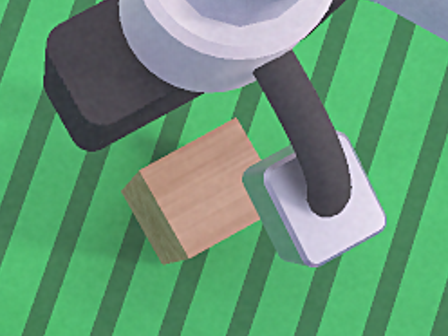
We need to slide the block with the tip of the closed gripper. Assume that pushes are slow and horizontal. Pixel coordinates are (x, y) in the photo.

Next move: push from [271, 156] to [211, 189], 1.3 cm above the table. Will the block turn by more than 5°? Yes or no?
No

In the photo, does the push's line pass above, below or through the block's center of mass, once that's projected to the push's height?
Through it

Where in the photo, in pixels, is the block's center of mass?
[196, 197]
